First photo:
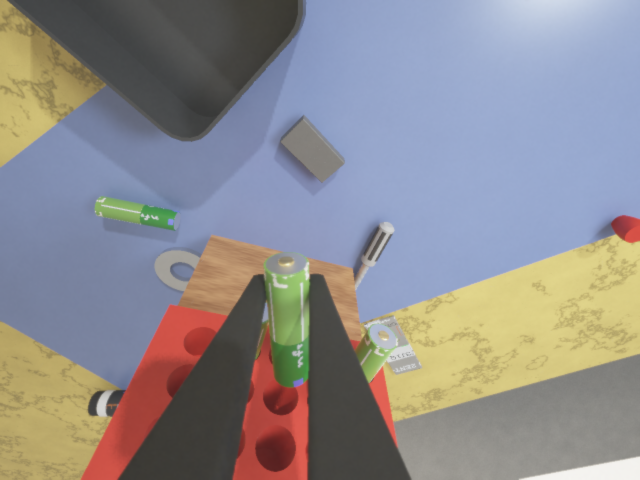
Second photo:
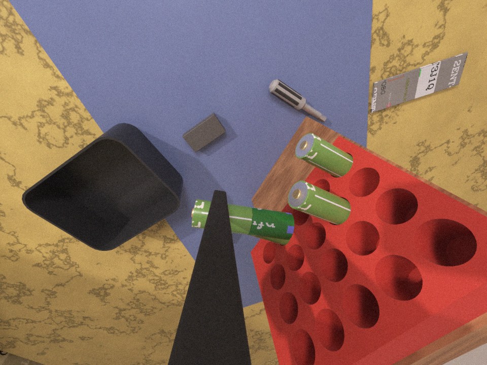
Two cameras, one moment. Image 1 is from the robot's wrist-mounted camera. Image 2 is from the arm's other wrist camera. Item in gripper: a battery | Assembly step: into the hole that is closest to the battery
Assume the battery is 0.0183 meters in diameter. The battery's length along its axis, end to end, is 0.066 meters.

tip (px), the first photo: x=291, y=371
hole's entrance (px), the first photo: x=280, y=396
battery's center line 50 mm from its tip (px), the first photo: x=287, y=292
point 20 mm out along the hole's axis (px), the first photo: x=289, y=376
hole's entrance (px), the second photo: x=314, y=235
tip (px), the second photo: x=289, y=226
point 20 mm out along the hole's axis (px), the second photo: x=293, y=228
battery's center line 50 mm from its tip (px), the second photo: x=216, y=216
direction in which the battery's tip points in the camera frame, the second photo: [0.98, 0.16, 0.11]
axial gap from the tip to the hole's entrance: 23.4 mm
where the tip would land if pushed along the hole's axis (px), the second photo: x=314, y=234
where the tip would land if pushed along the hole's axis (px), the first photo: x=281, y=394
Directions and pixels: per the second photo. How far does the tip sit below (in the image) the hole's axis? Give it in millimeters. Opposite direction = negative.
-0.5
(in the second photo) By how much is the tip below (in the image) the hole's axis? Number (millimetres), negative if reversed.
-0.5
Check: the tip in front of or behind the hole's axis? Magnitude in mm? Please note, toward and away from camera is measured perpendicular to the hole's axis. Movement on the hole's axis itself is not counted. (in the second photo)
behind, 0.7 mm
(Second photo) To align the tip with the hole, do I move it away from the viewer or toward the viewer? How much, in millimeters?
toward, 0.7 mm
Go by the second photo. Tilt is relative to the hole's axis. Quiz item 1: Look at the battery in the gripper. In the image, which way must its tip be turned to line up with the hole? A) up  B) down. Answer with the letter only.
B
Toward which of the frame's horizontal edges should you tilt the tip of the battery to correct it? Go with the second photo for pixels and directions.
Toward the bottom edge
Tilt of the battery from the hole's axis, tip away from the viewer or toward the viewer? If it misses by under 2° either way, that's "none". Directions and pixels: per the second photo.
toward
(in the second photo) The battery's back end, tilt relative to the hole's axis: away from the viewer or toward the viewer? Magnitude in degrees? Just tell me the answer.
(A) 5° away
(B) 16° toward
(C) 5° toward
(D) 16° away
D
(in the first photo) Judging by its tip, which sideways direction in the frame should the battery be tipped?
Left
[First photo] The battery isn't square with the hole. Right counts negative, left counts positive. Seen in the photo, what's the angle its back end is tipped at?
18°
